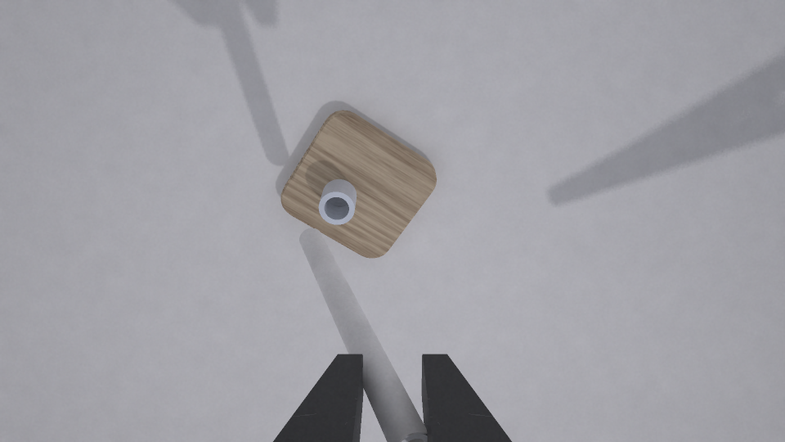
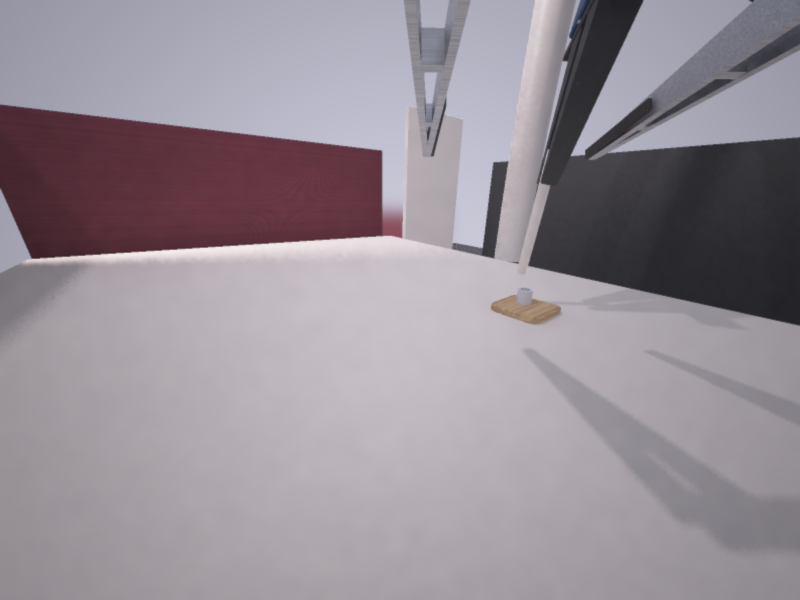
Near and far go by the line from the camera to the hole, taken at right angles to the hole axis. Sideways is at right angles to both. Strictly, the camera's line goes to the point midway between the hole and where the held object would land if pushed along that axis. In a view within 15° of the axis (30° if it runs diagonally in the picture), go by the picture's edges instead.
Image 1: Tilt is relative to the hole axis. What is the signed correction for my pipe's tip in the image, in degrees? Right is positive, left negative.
18°

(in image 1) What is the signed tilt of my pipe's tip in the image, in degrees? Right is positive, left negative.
-18°

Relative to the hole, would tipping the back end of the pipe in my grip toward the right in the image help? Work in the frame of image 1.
No

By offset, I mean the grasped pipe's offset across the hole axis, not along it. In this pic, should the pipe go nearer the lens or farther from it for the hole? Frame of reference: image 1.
Nearer

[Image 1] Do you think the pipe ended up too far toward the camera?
No

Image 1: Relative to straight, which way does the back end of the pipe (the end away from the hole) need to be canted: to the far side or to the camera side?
Far side

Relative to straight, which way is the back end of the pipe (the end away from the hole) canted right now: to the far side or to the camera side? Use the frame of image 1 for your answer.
Camera side

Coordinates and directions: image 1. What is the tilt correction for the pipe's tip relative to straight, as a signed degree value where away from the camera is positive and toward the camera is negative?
-7°

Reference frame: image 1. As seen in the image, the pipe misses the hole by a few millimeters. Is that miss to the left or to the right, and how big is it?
To the left, 5.9 mm

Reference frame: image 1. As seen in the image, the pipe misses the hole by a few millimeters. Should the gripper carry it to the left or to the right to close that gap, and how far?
To the right, 5.9 mm

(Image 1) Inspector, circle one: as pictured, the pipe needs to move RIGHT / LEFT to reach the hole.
Right
